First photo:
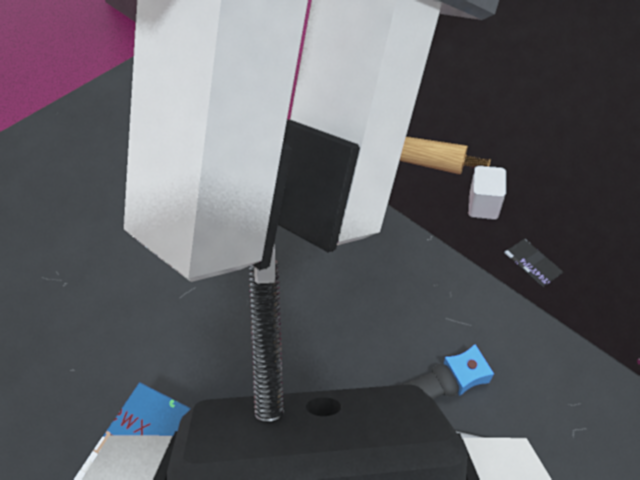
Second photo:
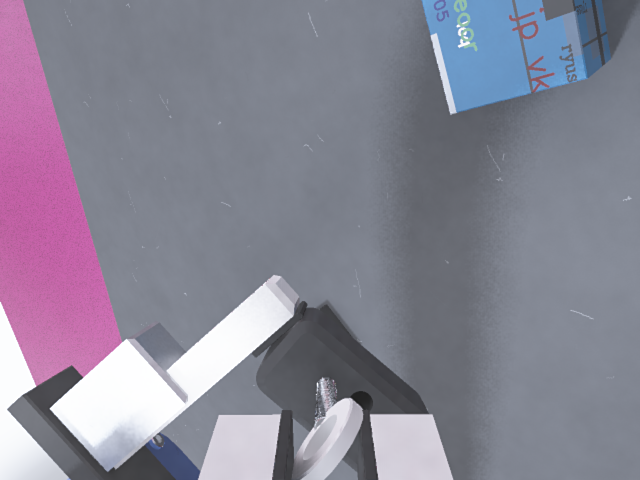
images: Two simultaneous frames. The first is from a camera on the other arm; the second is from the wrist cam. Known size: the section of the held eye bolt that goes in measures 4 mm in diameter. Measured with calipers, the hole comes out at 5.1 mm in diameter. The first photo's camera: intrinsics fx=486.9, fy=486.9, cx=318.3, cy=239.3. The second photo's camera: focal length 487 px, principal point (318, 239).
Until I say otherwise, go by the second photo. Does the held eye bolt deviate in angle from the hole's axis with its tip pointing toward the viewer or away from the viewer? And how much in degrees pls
Away, 0.8°
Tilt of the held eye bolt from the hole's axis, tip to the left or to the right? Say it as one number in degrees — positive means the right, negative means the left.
-0.4
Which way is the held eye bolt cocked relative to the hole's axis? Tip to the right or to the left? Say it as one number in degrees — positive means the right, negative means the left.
-0.4
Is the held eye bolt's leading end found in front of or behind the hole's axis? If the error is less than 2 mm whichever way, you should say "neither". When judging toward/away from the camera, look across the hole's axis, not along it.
In front
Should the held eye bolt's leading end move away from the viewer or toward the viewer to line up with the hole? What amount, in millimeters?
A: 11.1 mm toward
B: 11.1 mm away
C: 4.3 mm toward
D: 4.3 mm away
D
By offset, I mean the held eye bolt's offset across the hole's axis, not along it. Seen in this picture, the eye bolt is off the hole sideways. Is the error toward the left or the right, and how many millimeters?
Toward the left, 6.8 mm
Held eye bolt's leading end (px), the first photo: (269, 414)
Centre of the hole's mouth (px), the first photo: (323, 406)
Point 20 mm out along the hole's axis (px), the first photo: (322, 271)
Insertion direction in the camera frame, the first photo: [0.01, 0.98, 0.20]
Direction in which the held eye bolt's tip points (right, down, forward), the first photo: [0.01, 0.98, 0.19]
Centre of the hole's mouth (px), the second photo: (360, 403)
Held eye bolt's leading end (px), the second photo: (326, 385)
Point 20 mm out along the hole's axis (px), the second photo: (368, 448)
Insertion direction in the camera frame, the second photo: [0.02, -0.04, 1.00]
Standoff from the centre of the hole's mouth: 0.5 mm
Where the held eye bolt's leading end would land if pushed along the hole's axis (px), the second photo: (326, 385)
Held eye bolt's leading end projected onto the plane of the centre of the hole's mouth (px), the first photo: (269, 417)
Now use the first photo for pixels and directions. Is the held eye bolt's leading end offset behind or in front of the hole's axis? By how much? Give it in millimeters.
In front, 2.4 mm
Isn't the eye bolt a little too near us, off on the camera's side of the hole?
Yes
